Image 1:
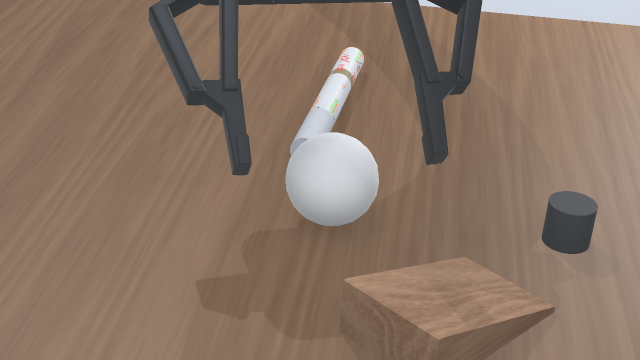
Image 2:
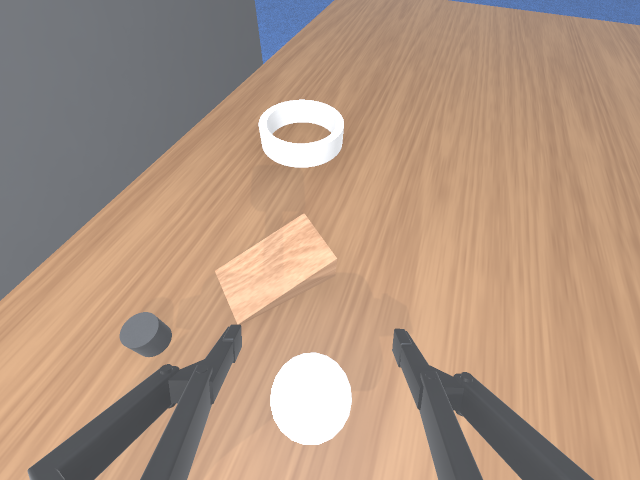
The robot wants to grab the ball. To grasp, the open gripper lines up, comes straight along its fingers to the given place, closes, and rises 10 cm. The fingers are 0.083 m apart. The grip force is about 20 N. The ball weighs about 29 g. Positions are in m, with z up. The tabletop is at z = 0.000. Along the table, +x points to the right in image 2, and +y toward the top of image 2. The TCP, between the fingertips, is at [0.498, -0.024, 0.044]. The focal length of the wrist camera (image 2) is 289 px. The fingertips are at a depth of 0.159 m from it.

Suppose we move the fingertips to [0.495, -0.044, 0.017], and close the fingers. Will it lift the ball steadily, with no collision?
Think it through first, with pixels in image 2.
Open fingertips: [240, 386] and [382, 389]
Their height above the table: 0.017 m
Way in: clear.
The fingers overlap it by 0.030 m from their tips.
Width at the pads: 0.044 m
Once gripped, the pads press on it head-on.
Weight: about 29 g
Center of mass: [311, 395]
The pads can hold that.
Answer: Yes

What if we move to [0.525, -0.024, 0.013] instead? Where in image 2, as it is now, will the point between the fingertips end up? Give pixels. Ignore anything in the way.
[359, 353]

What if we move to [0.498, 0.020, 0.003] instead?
[317, 296]

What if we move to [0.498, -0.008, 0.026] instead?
[317, 321]
